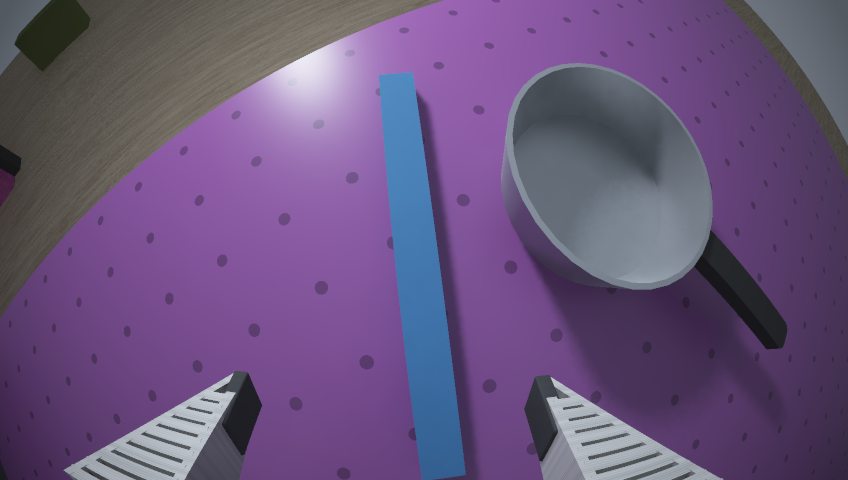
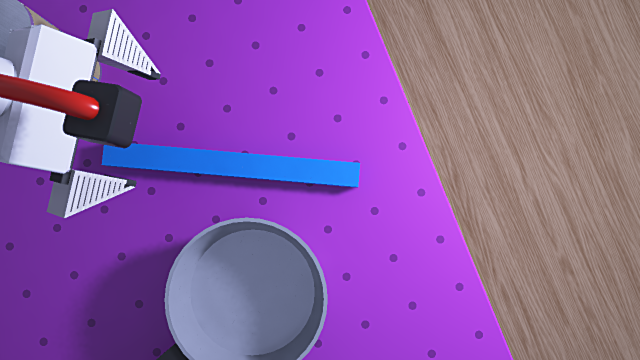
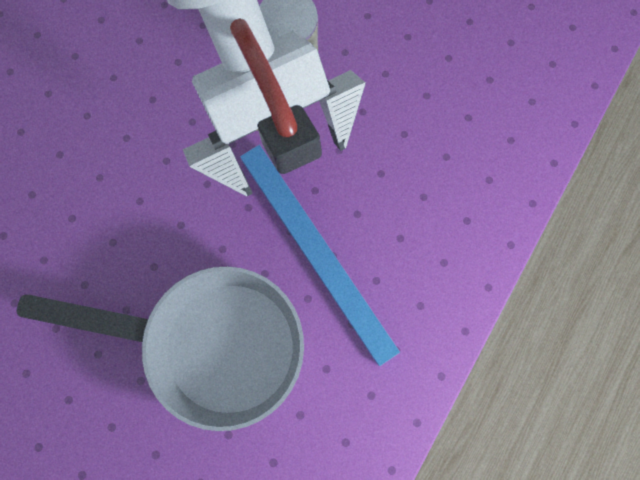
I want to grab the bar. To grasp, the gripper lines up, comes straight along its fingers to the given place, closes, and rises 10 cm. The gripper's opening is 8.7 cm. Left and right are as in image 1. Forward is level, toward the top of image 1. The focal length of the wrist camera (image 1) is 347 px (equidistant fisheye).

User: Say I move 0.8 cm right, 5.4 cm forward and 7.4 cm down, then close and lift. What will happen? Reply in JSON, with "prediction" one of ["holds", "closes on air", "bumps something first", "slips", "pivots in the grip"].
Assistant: {"prediction": "slips"}
